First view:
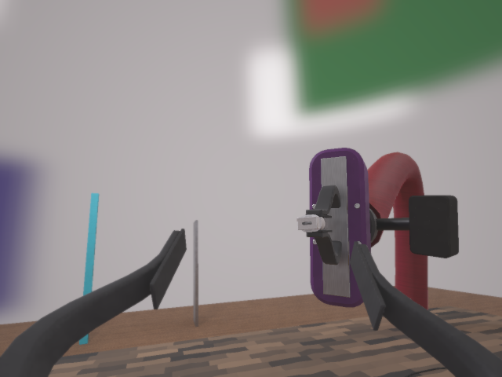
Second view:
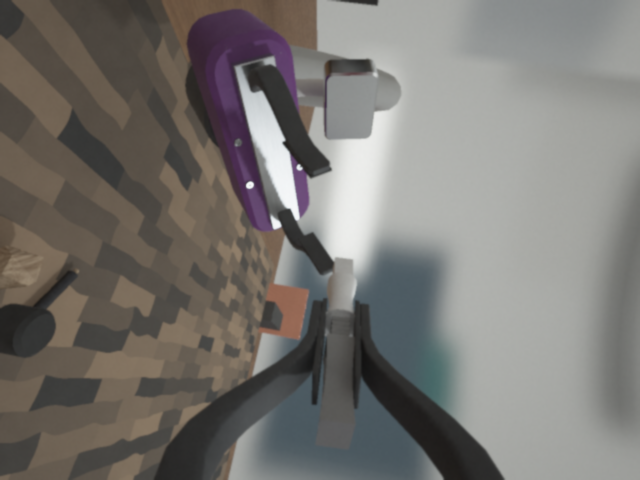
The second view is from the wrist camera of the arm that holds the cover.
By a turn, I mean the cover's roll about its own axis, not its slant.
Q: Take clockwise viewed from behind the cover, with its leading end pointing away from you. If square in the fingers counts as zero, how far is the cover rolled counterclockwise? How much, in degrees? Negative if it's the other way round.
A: -4.9

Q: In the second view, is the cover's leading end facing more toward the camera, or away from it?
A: Away

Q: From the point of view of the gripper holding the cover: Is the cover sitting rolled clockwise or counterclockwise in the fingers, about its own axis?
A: Clockwise

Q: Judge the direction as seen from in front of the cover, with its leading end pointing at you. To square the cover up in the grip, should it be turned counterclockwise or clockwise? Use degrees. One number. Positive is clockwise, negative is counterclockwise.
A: 4.9

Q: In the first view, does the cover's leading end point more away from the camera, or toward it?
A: Toward

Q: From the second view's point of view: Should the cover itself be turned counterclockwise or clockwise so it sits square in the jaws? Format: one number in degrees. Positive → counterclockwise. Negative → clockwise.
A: 4.9
